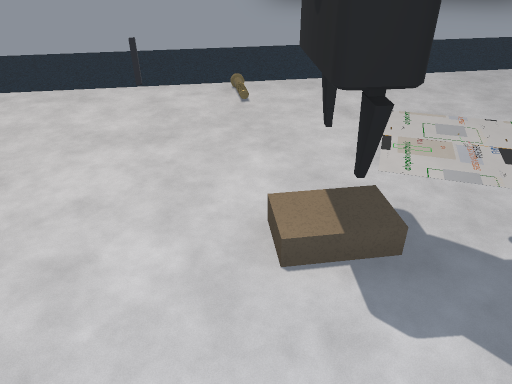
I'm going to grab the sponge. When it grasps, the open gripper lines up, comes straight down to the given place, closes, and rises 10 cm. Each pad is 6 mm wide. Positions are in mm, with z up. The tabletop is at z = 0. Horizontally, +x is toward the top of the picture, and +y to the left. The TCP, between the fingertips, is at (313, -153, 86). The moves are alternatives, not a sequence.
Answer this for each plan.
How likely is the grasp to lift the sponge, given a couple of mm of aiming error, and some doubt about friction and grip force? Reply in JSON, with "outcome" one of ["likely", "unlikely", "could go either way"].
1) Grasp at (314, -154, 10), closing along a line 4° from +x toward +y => {"outcome": "likely"}
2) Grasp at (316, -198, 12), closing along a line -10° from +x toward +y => {"outcome": "unlikely"}
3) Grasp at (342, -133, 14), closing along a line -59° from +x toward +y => {"outcome": "unlikely"}
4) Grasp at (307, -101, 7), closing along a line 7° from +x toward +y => {"outcome": "could go either way"}
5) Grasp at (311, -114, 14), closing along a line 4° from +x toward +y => {"outcome": "likely"}
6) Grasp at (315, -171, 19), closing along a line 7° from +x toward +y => {"outcome": "likely"}
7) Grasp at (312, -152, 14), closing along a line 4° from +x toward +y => {"outcome": "likely"}
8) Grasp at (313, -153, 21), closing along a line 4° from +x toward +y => {"outcome": "likely"}
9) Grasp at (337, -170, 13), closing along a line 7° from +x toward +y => {"outcome": "unlikely"}
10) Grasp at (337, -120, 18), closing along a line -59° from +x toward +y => {"outcome": "unlikely"}
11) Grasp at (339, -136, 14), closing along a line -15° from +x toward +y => {"outcome": "unlikely"}
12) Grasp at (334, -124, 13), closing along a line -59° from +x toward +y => {"outcome": "unlikely"}
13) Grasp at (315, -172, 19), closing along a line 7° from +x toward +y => {"outcome": "likely"}
